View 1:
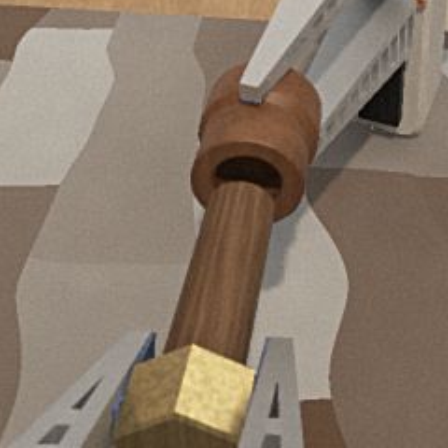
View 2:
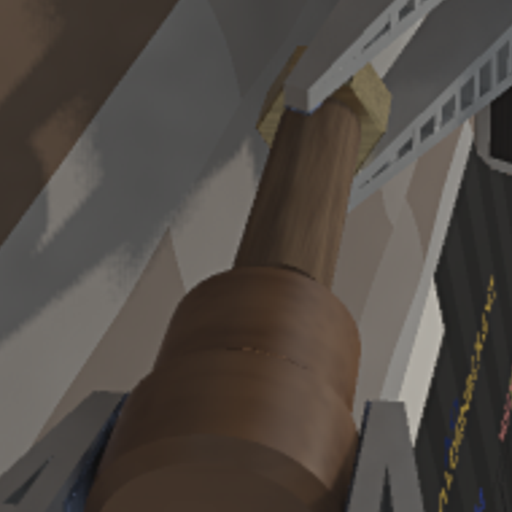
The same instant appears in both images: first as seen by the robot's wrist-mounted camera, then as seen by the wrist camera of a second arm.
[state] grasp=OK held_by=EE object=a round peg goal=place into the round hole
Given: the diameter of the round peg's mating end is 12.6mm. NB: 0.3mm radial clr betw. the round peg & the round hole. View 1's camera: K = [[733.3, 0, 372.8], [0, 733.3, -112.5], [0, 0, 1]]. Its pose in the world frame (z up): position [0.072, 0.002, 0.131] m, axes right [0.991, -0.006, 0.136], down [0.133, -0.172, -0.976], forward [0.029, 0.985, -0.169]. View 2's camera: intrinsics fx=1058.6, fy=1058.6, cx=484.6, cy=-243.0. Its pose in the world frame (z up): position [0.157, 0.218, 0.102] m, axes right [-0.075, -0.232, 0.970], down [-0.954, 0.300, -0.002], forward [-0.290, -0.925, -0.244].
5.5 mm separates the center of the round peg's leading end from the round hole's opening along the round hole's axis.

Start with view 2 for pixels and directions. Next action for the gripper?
It's lined up and straight, so slide it straight in.
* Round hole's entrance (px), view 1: [246, 185]
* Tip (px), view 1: [241, 207]
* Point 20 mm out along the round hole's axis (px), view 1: [225, 275]
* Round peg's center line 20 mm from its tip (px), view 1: [217, 304]
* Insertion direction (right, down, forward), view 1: [0.02, -0.38, 0.92]
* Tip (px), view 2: [275, 305]
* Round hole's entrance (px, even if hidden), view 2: [265, 342]
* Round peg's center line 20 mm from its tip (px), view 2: [304, 191]
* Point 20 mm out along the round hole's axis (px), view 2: [297, 219]
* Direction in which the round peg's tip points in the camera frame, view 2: [-0.01, 0.29, -0.96]
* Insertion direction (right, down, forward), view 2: [-0.01, 0.29, -0.96]
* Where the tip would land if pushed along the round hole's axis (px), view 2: [265, 342]
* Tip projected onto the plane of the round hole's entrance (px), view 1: [246, 185]
